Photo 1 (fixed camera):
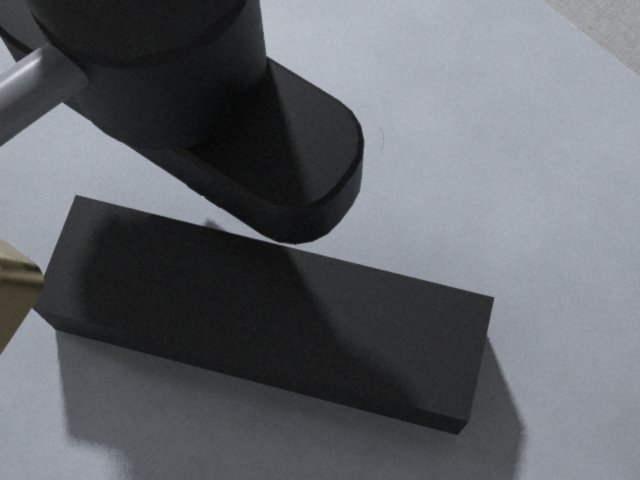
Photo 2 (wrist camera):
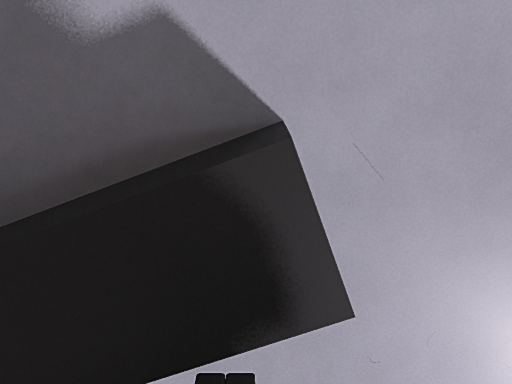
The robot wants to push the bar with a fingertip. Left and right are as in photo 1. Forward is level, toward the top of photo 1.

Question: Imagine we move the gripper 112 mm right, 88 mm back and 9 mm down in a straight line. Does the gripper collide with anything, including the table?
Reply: Yes.
